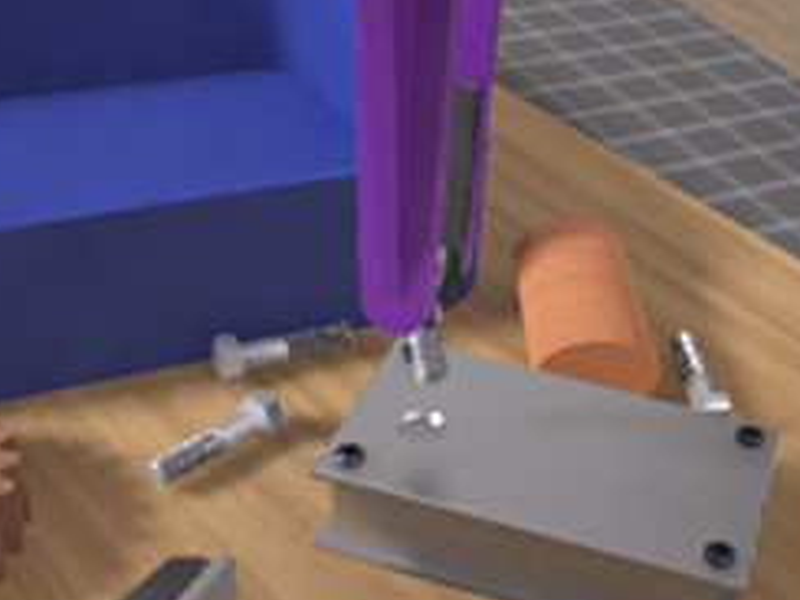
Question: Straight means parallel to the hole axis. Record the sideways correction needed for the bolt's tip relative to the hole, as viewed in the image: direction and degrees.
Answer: Left, 9°
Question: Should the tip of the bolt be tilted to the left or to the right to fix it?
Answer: The tip should be tilted to the left.
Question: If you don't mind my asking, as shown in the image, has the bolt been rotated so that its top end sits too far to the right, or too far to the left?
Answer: Its top end sits 9° too far to the left.
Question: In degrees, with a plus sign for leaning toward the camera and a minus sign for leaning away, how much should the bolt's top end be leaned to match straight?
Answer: -13°
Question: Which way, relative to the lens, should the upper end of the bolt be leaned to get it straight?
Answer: Away from the lens
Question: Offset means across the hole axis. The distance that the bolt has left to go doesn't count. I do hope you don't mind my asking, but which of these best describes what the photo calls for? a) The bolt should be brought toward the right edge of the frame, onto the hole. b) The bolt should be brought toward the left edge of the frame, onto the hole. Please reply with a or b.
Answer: b
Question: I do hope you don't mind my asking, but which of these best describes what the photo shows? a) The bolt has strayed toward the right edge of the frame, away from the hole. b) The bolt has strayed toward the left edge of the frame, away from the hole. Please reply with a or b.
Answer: a
